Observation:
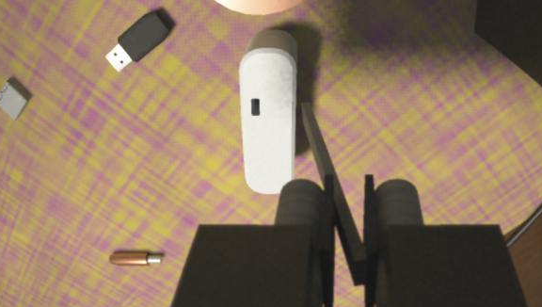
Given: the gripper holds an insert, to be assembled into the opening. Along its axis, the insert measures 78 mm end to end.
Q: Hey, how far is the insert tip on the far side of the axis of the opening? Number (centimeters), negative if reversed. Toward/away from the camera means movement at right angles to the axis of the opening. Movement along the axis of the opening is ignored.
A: -1.8

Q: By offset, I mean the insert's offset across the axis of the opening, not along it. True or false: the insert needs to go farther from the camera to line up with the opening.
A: True

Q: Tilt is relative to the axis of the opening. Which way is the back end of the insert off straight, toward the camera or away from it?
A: Toward the camera, by 3.2°.

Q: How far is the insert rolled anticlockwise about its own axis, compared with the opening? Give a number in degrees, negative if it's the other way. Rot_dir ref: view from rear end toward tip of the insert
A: 5.2

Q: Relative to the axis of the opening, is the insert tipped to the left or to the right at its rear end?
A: Right
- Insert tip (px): [306, 112]
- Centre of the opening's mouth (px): [255, 107]
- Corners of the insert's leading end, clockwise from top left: [301, 102], [309, 102], [310, 121], [302, 122]
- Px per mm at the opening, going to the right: 2.2
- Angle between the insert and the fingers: 13.3°
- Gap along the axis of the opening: 3.7 cm
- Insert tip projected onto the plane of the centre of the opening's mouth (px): [305, 75]
